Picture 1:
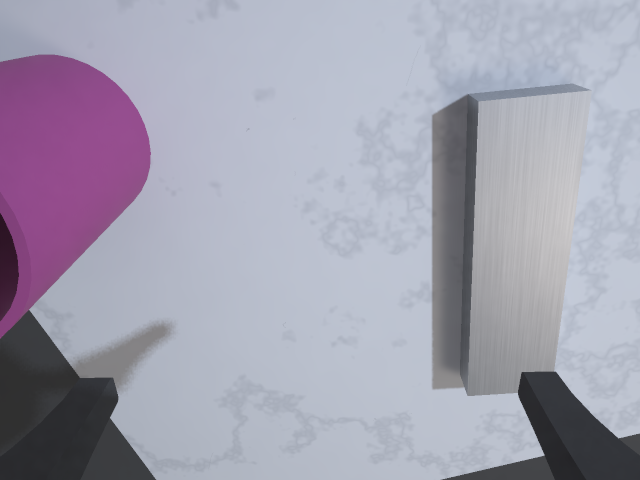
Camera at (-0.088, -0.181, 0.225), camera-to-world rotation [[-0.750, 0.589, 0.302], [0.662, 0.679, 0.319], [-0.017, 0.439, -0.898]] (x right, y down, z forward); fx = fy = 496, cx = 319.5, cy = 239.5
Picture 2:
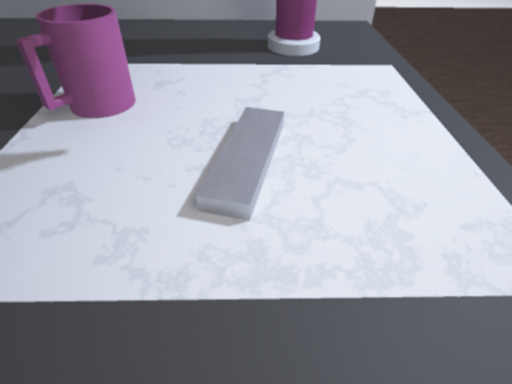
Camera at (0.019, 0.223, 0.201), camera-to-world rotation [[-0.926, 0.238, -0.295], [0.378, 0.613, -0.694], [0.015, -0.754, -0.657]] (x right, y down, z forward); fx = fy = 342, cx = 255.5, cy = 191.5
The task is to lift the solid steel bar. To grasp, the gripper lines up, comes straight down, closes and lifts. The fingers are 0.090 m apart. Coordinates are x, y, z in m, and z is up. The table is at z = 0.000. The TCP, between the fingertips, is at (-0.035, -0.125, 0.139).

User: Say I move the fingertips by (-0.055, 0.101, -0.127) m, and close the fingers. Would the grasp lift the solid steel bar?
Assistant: Yes.

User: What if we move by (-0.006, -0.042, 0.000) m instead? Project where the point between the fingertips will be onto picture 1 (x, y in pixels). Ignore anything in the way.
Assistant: (192, 242)

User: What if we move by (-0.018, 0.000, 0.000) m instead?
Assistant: (380, 343)

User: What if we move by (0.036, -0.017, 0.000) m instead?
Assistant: (153, 421)

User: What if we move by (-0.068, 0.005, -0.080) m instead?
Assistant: (485, 121)

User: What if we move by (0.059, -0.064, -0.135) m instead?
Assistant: (134, 161)
